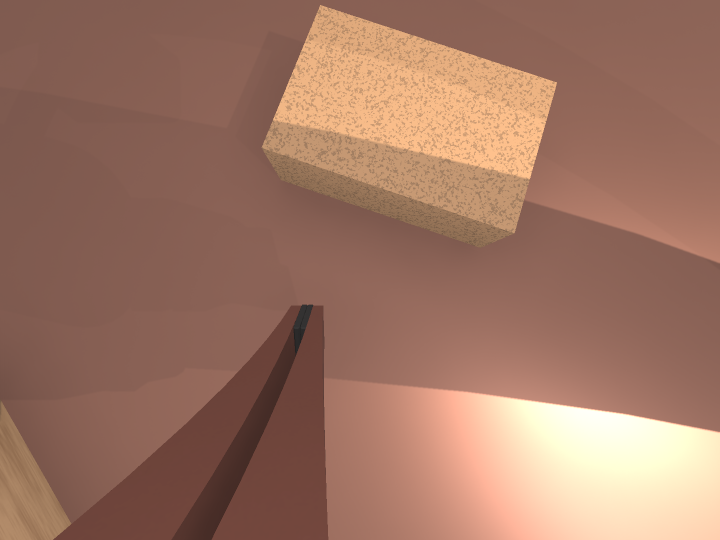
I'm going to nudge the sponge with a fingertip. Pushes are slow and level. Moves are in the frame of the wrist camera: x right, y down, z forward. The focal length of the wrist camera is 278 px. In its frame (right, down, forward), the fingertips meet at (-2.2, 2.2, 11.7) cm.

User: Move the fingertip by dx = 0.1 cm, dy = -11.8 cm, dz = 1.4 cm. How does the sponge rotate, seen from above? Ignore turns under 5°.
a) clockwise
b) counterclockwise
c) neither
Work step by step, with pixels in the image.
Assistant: The push goes from (308, 322) to (316, 65).
In the image, it goes mostly up.
The center of mass is at (406, 135). Projected to the push's height, it's at (408, 128).
The push's line passes left of the center of mass.
Pushing up, left of the center of mass, turns it clockwise.
Answer: a
